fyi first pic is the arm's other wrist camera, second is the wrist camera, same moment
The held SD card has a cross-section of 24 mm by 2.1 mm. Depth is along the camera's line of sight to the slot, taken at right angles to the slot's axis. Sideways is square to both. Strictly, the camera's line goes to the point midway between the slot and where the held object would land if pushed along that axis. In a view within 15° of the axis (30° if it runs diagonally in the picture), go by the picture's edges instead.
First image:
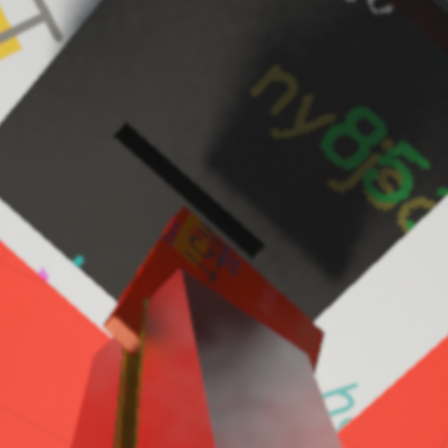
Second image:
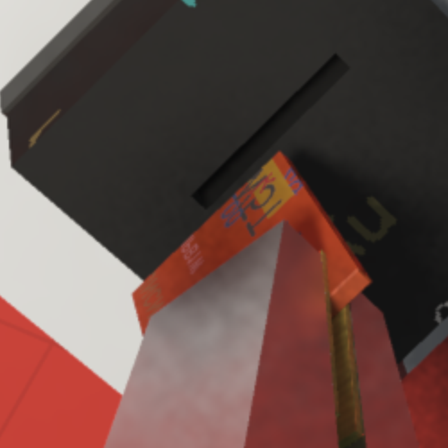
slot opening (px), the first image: (189, 190)
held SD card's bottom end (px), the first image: (249, 273)
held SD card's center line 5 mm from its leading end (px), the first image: (242, 290)
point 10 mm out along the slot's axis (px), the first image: (171, 217)
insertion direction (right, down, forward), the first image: [0.23, -0.27, 0.93]
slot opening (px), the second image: (270, 132)
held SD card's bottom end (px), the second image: (211, 227)
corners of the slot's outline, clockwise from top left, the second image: (190, 195), (335, 52), (351, 68), (206, 210)
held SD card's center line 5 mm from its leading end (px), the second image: (218, 245)
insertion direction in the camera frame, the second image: [-0.19, -0.26, 0.95]
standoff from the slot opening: 7.5 mm
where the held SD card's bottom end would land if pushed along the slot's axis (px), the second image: (200, 203)
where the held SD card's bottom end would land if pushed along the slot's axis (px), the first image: (259, 251)

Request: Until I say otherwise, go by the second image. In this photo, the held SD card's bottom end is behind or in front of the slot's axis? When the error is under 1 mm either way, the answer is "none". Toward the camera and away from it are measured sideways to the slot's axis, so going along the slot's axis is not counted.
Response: behind

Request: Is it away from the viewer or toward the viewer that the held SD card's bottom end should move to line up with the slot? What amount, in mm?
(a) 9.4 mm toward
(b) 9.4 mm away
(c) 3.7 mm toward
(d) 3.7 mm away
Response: c

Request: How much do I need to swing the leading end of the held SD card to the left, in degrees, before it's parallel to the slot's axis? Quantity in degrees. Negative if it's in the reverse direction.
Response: 0

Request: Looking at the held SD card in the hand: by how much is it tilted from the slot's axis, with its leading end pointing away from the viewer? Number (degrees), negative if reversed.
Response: 0

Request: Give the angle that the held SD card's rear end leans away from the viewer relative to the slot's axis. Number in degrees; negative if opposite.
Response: 0

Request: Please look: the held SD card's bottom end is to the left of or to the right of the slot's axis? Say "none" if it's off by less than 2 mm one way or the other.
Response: left

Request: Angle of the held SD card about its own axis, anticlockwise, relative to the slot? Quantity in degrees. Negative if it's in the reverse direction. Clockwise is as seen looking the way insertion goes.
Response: -1

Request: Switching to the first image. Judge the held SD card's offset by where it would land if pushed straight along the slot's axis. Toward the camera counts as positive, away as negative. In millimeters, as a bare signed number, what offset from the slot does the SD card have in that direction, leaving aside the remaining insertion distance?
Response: -2.9
